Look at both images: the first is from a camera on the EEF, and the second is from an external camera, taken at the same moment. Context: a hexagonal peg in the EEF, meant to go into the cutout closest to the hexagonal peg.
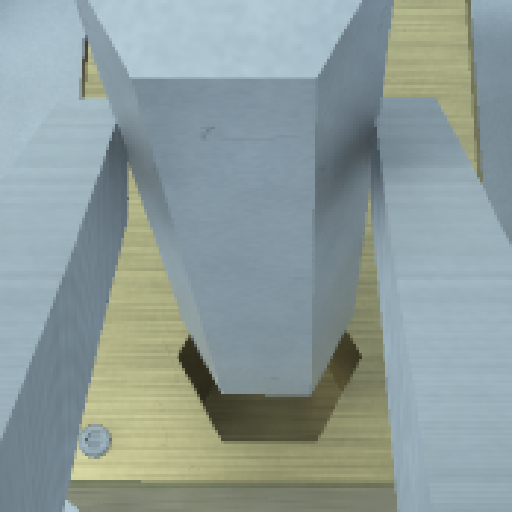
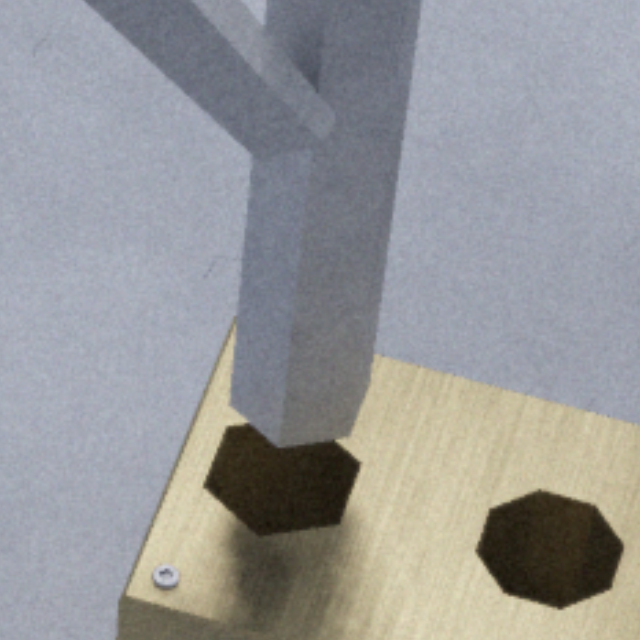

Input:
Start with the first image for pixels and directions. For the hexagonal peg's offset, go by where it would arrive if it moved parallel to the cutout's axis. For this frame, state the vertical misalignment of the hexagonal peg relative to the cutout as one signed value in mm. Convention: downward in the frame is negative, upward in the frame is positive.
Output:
+1.1 mm
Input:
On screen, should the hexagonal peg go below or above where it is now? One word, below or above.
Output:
below
